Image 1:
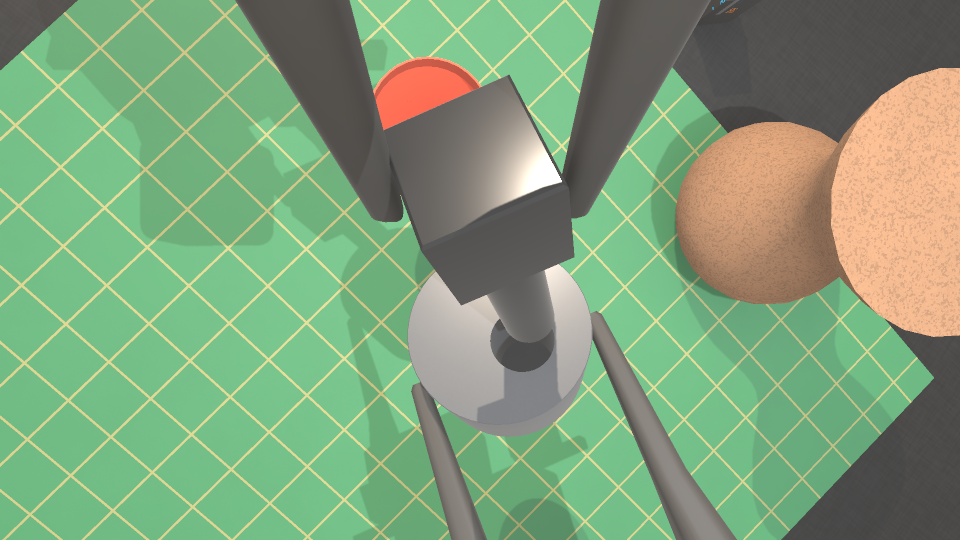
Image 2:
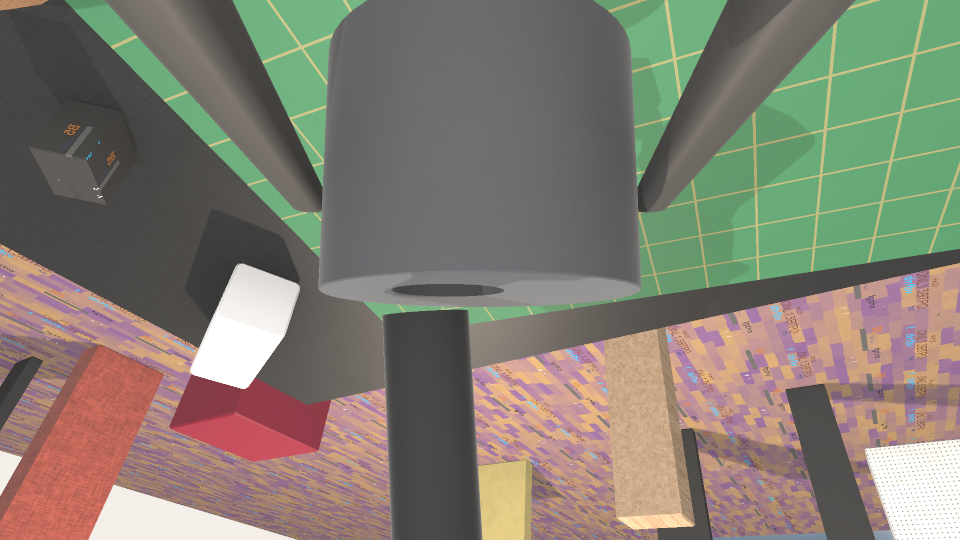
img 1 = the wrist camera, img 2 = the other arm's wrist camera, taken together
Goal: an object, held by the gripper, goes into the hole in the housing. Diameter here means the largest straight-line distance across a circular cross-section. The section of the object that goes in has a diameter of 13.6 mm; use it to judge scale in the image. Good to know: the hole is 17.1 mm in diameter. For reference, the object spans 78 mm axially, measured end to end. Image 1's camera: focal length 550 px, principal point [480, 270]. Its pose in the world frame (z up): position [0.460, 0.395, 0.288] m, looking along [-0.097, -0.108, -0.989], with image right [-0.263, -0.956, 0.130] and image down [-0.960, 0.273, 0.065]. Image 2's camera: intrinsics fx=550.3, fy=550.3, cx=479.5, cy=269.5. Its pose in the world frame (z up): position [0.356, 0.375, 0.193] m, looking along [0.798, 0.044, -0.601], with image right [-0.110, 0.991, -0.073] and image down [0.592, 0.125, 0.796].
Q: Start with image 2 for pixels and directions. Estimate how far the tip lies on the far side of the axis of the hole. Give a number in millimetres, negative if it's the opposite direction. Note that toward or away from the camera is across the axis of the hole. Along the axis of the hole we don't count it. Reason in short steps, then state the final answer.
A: Image 2: tip at [425, 313], hole at [448, 290]
Image 1: tip at [528, 317], hole at [522, 339]
Let g be the gap along the axis, d the offset away from image 2's camera, and s the offset to the right in image 2
s ≈ -3.4 mm
In image 2 it looks 3.6 mm out along the axis: 0.99 g + 0.11 d = 3.6
In image 1 it looks 5.4 mm out along the axis: 0.25 g + 0.96 d - 0.11 s = 5.4
Solving: g = 3.1 mm, d = 4.4 mm
Answer: 4.4
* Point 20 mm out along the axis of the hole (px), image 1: [517, 319]
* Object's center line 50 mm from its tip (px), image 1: [499, 240]
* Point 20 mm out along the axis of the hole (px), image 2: [446, 426]
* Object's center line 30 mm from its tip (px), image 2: [435, 511]
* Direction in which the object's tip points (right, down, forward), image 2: [-0.06, -0.99, 0.12]
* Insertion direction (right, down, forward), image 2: [0.00, -0.99, 0.15]
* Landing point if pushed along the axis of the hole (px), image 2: [425, 293]
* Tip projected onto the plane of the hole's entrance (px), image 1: [529, 320]
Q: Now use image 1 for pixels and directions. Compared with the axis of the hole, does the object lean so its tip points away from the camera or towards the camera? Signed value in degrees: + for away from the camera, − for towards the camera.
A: -1
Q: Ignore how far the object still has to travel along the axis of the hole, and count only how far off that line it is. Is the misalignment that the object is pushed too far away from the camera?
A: Yes
